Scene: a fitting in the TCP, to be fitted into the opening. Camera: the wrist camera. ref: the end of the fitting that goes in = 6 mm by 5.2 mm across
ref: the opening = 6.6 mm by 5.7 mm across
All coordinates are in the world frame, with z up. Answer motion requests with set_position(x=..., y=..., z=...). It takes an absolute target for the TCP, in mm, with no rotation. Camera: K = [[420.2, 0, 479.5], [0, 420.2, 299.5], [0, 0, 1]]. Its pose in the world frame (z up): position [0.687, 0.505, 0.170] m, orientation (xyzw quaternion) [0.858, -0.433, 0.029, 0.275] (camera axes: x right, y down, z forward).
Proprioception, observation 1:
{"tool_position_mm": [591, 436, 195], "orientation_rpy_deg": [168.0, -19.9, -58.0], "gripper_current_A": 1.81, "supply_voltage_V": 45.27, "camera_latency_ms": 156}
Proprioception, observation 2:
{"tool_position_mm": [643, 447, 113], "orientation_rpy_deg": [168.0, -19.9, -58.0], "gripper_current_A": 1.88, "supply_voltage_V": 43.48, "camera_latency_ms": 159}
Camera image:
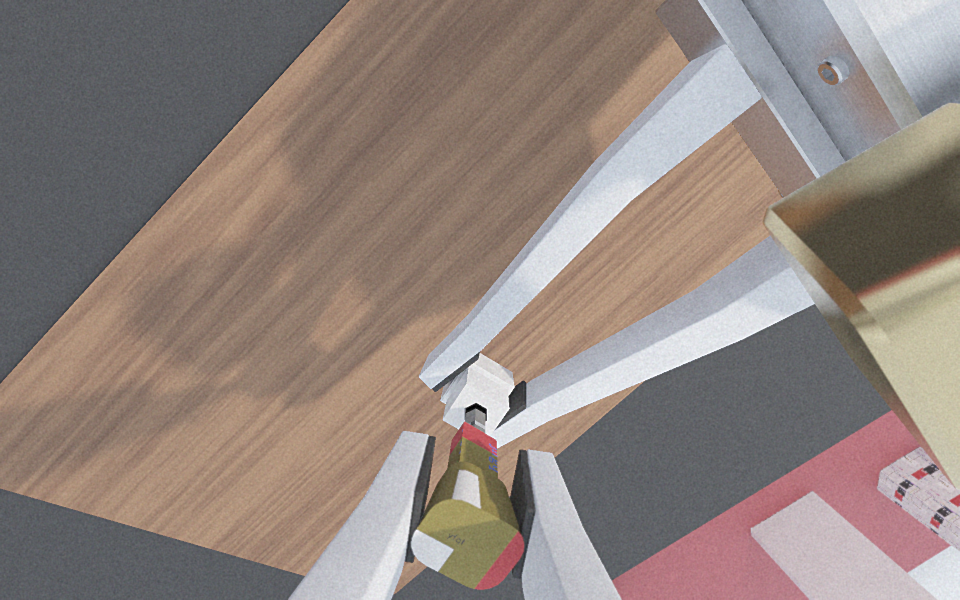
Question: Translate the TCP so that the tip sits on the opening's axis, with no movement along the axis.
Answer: set_position(x=643, y=447, z=113)
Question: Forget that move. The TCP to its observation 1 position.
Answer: set_position(x=591, y=436, z=195)
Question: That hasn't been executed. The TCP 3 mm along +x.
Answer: set_position(x=646, y=447, z=113)
